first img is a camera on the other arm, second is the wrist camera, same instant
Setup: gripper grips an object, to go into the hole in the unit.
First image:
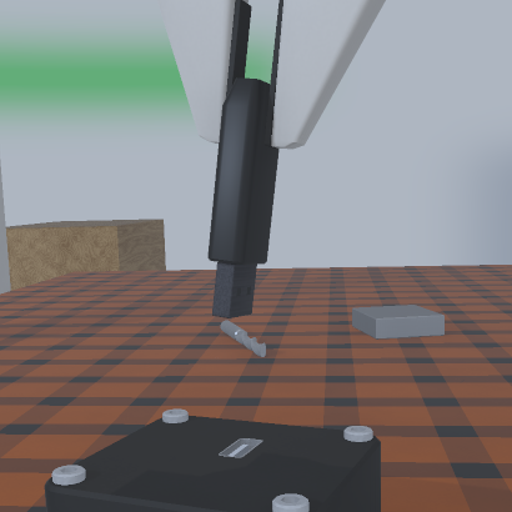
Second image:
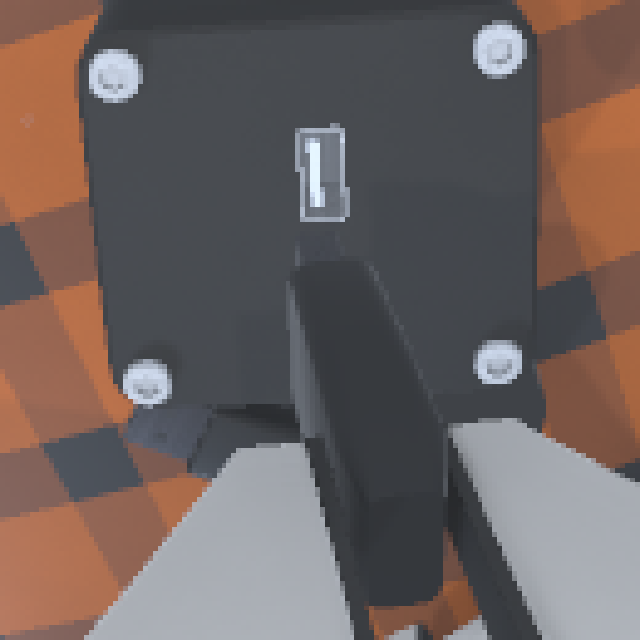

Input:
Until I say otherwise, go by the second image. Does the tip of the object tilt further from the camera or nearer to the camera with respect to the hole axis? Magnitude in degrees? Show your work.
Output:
If it were straight, the object would be seen about 28° from end-on
It's seen about 25° from end-on
Its back end leans 28 - 25 = 3° nearer to the camera, so its tip points further from the camera
So: further, 3°
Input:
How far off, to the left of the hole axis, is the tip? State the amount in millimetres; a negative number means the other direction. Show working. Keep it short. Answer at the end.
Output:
Tip at [316, 283], hole at [322, 175]
Gap along the axis ≈ 30.8 mm
Pushed straight in, it lands at [311, 172]
Its miss has a component of 11.0 px to the left
Scale that way ≈ 7.63 px/mm
Offset = 11.0 / 7.63 = 1.4 mm
So: 1.4
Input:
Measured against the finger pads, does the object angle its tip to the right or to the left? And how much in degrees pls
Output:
0°
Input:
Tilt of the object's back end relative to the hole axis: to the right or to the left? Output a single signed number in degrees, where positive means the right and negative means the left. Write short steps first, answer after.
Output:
Tip at [316, 283]
50 mm back along its center line: [403, 546]
If it were straight, that would be at [327, 588]
The difference has a component of 77.5 px to the right
At about 13.55 px/mm, that's 77.5 / 13.55 = 5.7 mm
Its back end leans asin(5.7 / 50) = 7° that way, so its tip points to the left
So: 7
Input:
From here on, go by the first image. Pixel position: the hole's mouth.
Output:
[241, 447]
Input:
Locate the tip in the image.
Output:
[232, 315]
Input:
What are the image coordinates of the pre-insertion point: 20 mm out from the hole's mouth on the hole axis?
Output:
[238, 362]
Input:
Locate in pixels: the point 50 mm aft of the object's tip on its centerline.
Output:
[255, 86]
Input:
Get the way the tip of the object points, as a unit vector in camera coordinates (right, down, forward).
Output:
[-0.10, 0.98, 0.16]
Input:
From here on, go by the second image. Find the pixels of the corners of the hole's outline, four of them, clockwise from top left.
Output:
[299, 131], [340, 128], [344, 217], [304, 220]
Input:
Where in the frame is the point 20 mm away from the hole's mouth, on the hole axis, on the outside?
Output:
[327, 242]
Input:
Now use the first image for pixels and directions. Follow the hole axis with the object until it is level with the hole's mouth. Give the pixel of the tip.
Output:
[236, 446]
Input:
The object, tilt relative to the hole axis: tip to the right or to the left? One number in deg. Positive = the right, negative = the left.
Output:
-8
